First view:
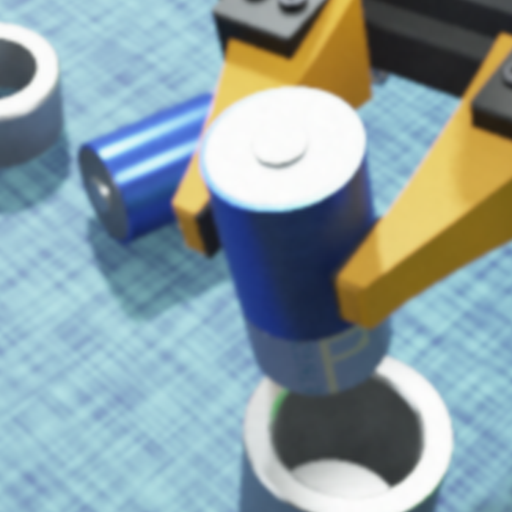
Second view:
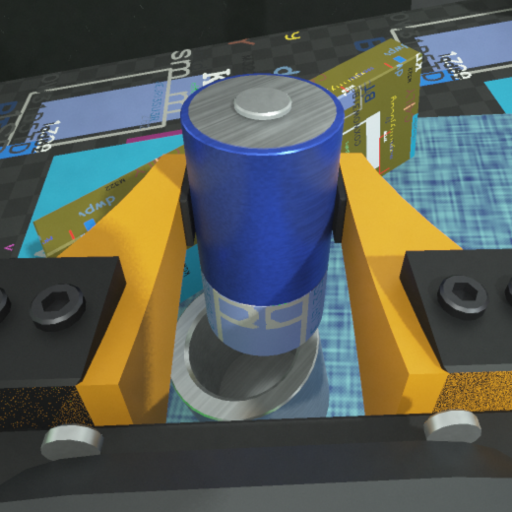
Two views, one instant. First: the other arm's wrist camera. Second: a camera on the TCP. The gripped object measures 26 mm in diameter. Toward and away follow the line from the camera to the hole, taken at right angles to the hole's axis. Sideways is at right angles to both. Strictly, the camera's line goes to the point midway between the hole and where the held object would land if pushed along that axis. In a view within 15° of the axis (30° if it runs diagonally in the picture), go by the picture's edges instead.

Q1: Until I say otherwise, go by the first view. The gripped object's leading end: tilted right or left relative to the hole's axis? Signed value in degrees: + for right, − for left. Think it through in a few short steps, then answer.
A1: Leading end at [321, 337]
50 mm back along its center line: [280, 146]
If it were straight, that would be at [347, 141]
The difference has a component of 64.7 px left
At about 6.45 px/mm, that's 64.7 / 6.45 = 10.0 mm
Its tail end leans asin(10.0 / 50) = 12° that way, so its leading end points right
So: 12
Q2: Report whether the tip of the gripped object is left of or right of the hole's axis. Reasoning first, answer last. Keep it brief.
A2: Leading end at [321, 337], hole at [348, 429]
Gap along the axis ≈ 19.3 mm
Pushed straight in, it lands at [314, 397]
Its miss has a component of 38.2 px left
Scale that way ≈ 5.25 px/mm
Offset = 38.2 / 5.25 = 7.3 mm
So: left
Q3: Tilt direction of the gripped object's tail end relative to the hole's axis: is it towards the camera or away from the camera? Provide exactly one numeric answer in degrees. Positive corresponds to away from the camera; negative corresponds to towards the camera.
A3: -2
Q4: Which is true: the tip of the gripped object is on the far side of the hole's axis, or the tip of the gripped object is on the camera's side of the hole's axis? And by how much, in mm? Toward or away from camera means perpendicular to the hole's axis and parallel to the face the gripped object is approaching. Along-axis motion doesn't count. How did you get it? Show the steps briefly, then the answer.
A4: The first view: leading end at [321, 337], hole at [348, 429]
The second view: leading end at [265, 305], hole at [242, 340]
Let g be the gap along the axis, d the offset away from the first view's camera, and s the offset to the right in the first view
s ≈ -7.3 mm
In the first view it looks 15.8 mm out along the axis: 0.56 g + 0.83 d + 0.02 s = 15.8
In the second view it looks 4.6 mm out along the axis: 0.49 g - 0.87 d - 0.07 s = 4.6
Solving: g = 19.3 mm, d = 6.2 mm
So: far side, 6.2 mm
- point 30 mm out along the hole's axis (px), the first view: [363, 333]
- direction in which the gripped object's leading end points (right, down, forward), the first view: [0.17, 0.61, 0.78]
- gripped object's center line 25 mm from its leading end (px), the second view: [264, 223]
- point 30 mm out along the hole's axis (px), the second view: [213, 275]
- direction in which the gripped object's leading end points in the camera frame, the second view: [-0.03, 0.78, 0.63]
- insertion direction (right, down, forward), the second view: [0.13, 0.68, 0.72]
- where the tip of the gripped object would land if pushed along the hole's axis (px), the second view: [278, 344]
